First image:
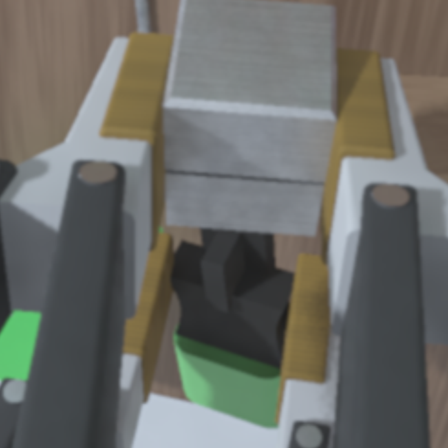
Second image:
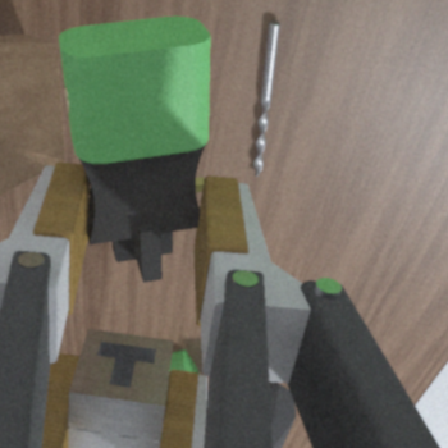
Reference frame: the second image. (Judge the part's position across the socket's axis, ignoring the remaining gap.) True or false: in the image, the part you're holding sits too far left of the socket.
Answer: False
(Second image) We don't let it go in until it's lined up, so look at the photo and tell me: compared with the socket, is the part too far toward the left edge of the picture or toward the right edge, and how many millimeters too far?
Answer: Toward the right edge, 3.4 mm
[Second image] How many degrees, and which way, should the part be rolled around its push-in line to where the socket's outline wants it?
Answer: 19° clockwise.
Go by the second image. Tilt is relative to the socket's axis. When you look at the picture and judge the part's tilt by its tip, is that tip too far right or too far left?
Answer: The tip is too far right.
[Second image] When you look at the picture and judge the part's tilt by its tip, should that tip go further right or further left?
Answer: The tip should go further left.
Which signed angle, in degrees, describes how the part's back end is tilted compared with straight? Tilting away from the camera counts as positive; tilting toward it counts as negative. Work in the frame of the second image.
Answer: -3°
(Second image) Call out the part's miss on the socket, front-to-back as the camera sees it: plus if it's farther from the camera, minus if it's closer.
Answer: +6.7 mm
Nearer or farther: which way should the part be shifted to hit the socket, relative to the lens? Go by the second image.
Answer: Nearer
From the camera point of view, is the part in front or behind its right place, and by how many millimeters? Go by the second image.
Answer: Behind, 6.7 mm
